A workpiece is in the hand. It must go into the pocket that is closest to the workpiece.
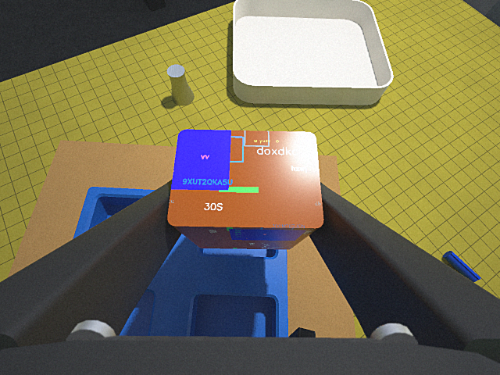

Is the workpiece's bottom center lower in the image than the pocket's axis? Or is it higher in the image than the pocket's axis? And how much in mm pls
lower, 2.9 mm
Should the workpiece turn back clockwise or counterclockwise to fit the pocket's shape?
clockwise
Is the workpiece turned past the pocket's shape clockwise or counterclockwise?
counterclockwise
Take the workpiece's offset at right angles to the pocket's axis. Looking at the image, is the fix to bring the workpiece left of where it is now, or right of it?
The fix is to bring it left.
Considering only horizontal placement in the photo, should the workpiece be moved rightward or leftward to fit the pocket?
It should be moved leftward.
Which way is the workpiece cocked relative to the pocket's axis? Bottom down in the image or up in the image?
up
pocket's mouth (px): (239, 228)
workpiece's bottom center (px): (245, 215)
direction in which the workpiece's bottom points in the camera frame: [-0.02, 0.35, 0.93]
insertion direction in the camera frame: [-0.05, 0.39, 0.92]
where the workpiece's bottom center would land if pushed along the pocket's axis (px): (244, 231)
